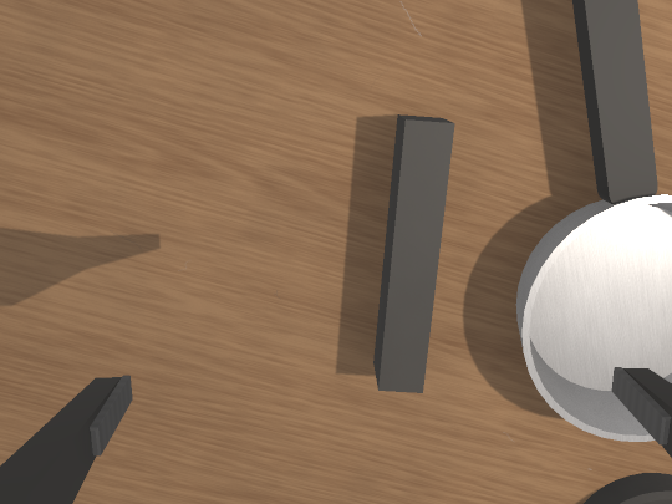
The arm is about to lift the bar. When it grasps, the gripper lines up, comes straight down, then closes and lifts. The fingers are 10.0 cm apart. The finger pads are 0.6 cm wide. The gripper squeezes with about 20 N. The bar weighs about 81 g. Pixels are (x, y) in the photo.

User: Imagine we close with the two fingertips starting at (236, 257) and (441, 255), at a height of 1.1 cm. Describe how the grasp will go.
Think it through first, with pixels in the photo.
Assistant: Way in: clear.
The fingers overlap it by 2.1 cm from their tips.
Width at the pads: 2.1 cm
Once gripped, the pads press on it head-on.
Weight: about 81 g
Center of mass: (410, 254), 0.2 cm horizontally from the middle of where it's gripped
The pads can hold that.
Answer: It's held firmly, and lifts cleanly.
